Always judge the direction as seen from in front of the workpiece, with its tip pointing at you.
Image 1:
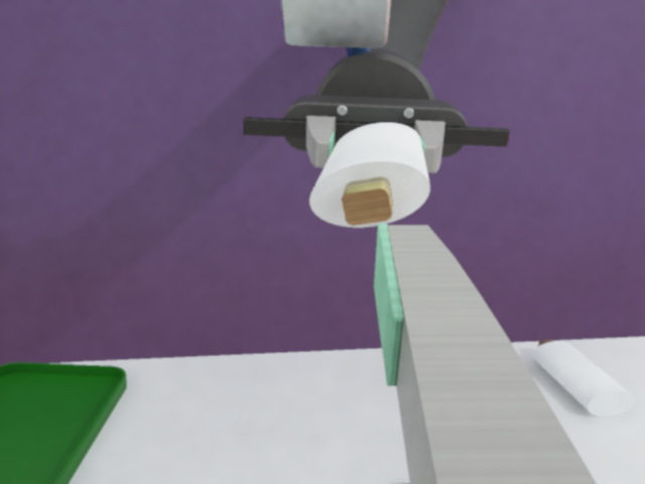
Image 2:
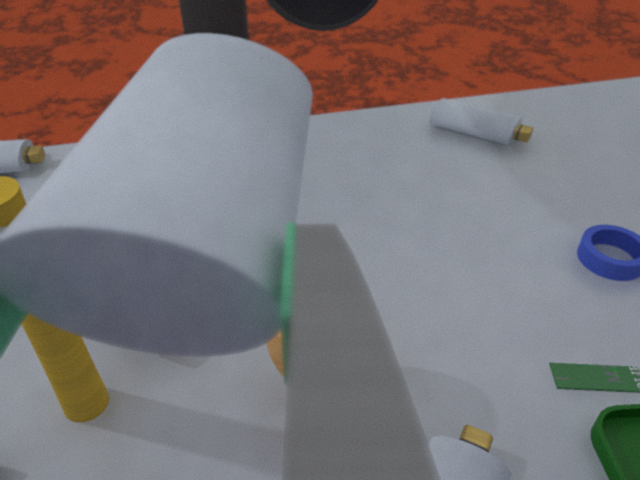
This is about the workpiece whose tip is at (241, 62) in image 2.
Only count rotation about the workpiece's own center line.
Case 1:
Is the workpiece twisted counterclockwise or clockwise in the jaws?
counterclockwise
